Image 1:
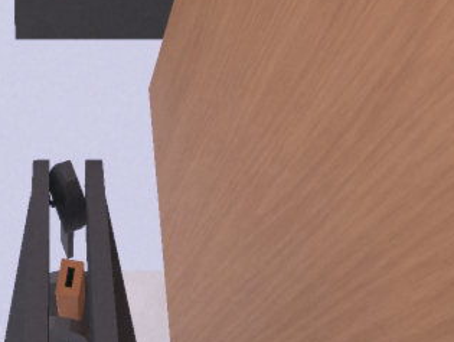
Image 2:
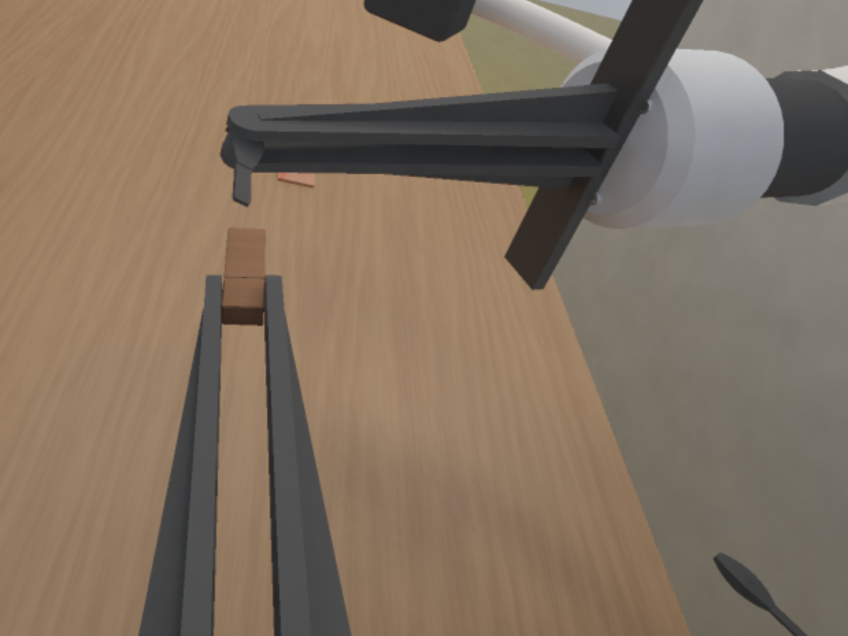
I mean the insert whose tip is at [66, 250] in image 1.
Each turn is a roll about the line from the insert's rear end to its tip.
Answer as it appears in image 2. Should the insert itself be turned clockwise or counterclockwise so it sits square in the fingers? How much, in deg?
counterclockwise, 18 degrees

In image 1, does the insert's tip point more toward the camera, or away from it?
away

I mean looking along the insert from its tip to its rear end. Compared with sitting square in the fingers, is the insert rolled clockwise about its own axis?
yes

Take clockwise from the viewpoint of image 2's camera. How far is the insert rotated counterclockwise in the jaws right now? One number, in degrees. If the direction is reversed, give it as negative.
-18
